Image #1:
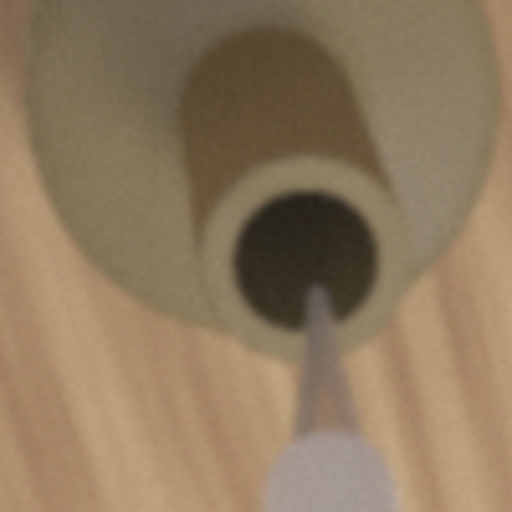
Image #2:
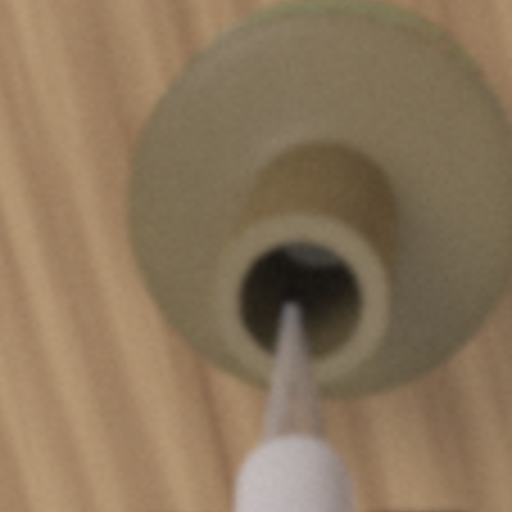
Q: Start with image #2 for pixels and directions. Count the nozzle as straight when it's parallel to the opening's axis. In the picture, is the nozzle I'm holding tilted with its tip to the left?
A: Yes
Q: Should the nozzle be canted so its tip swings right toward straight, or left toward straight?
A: Right
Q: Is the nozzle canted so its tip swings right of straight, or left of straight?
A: Left
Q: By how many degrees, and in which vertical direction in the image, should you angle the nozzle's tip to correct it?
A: 3° down
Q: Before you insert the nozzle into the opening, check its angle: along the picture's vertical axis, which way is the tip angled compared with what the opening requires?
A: Up
